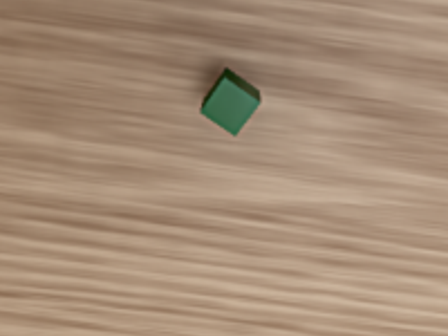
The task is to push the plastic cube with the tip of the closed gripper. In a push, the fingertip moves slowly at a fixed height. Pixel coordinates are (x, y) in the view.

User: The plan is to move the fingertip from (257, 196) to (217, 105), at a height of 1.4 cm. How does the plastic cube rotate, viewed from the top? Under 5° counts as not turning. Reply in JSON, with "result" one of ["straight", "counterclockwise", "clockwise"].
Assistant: {"result": "clockwise"}

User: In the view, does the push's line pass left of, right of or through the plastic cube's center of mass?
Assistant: Left of it

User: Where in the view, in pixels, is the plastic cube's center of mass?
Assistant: (230, 101)

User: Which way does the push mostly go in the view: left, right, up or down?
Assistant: up
